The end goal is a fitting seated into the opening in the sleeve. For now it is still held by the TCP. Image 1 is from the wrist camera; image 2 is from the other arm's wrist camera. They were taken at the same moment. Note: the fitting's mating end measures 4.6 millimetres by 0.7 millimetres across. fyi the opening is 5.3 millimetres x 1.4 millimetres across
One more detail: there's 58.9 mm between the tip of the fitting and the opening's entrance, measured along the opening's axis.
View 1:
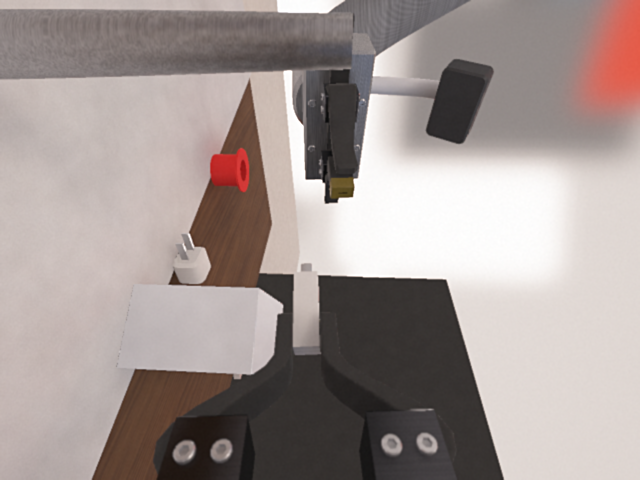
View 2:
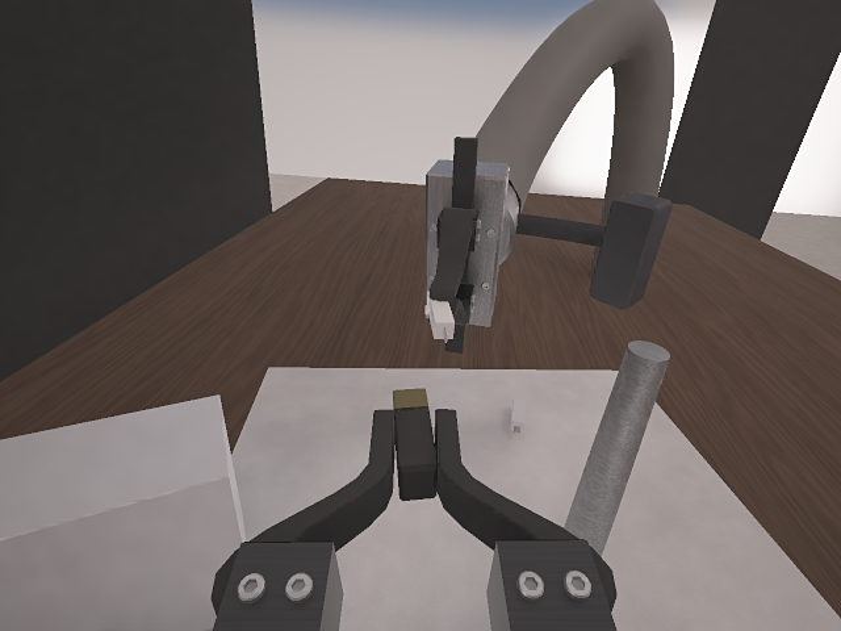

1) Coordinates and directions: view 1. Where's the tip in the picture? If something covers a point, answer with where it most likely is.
[306, 263]
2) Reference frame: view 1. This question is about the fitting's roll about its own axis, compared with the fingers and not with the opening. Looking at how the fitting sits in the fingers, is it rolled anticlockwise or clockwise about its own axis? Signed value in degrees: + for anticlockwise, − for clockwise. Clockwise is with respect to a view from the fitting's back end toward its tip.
+3
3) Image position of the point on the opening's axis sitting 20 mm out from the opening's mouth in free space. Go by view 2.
[404, 360]
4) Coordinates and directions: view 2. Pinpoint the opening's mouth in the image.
[409, 404]
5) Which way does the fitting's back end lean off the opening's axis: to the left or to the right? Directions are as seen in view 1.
left
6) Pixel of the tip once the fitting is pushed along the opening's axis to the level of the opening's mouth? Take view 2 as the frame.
[474, 450]
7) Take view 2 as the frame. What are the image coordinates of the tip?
[446, 339]
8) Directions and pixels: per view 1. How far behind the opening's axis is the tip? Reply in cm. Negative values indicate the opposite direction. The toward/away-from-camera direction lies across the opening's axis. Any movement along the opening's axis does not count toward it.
-2.35
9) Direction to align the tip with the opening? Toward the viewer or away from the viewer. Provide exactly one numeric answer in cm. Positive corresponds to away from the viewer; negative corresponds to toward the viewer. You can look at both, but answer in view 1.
+2.35
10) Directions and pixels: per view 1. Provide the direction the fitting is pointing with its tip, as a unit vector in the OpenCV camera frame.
[-0.03, -0.81, 0.59]
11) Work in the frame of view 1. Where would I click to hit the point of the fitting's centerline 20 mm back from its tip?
[306, 309]
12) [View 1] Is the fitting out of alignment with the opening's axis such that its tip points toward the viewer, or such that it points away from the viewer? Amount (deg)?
0 deg
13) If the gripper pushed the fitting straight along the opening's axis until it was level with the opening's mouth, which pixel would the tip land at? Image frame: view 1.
[301, 164]
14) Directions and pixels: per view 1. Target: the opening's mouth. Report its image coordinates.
[342, 193]
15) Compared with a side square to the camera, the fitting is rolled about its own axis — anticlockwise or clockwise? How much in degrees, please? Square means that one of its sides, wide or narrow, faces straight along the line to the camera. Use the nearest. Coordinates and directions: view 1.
Hard to tell from this view: somewhere between 26 deg clockwise and 15 deg anticlockwise. I'd look again from closer, or from another side.
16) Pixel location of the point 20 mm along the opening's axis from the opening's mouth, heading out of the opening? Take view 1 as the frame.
[346, 220]
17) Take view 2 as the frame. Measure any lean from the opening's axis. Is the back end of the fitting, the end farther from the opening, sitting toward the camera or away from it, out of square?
Away from it
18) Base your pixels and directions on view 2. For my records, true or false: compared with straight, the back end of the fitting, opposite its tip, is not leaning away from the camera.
False
